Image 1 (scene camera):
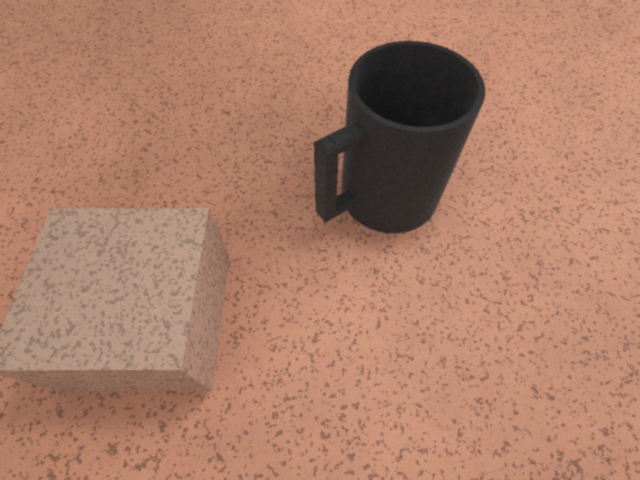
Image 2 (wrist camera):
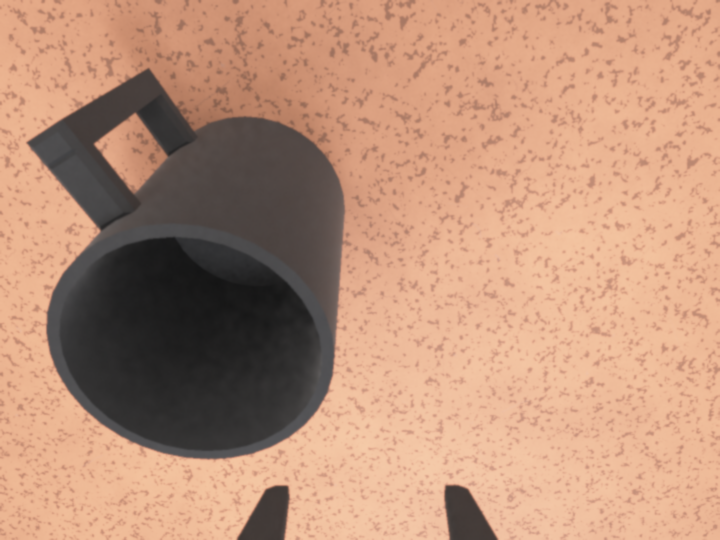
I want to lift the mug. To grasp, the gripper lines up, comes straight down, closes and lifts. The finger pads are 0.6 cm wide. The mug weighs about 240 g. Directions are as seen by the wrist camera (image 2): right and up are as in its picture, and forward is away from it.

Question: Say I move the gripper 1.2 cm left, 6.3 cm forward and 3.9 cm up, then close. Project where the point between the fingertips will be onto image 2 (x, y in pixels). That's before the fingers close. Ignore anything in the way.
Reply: (329, 305)

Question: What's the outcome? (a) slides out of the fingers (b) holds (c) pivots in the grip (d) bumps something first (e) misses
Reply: b

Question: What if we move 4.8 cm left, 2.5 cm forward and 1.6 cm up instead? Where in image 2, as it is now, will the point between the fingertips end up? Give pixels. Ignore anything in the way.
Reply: (185, 398)

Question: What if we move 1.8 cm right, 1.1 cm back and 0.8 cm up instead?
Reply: (453, 472)

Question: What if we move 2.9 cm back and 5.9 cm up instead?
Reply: (368, 219)

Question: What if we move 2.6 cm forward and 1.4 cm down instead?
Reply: (365, 509)

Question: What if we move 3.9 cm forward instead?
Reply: (365, 442)

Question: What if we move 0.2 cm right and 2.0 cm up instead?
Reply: (375, 405)
